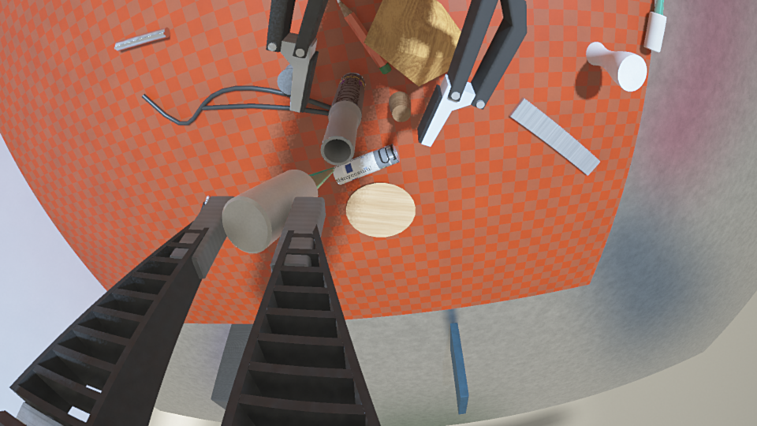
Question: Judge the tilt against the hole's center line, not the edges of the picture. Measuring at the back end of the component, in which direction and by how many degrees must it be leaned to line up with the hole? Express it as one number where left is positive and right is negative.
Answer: -17°

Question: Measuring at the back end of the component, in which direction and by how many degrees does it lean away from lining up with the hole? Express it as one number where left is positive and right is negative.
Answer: +17°

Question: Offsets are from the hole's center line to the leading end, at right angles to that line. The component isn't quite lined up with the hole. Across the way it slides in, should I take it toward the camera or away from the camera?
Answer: away

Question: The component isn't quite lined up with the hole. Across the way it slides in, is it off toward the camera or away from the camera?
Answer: toward

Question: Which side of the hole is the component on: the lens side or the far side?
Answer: the lens side

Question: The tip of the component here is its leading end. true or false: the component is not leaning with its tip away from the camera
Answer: false

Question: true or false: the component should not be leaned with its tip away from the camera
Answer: true

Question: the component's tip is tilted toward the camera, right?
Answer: no
